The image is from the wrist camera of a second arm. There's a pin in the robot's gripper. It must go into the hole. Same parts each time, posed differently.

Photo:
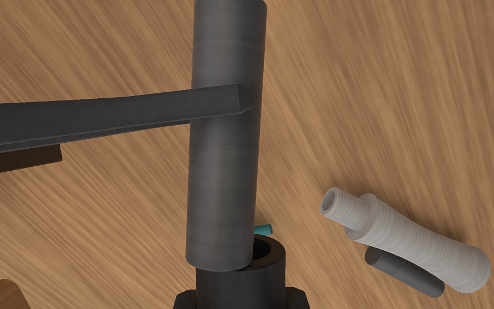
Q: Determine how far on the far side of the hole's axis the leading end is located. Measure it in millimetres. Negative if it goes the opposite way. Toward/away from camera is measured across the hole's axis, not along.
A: -5.7
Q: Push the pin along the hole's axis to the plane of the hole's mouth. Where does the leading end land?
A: (219, 260)
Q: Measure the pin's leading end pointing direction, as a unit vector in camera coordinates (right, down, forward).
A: [-0.05, 0.99, 0.10]

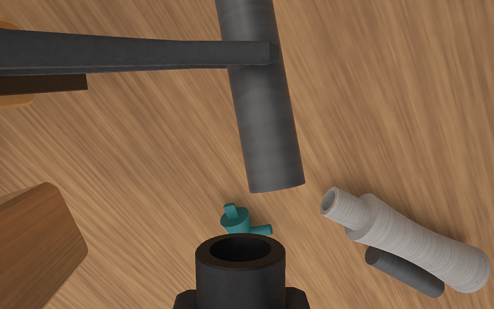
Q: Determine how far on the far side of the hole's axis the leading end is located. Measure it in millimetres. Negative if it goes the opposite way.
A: 6.2
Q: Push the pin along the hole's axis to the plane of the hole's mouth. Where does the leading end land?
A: (277, 237)
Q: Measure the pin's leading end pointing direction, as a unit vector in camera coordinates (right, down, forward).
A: [0.18, 0.98, 0.01]
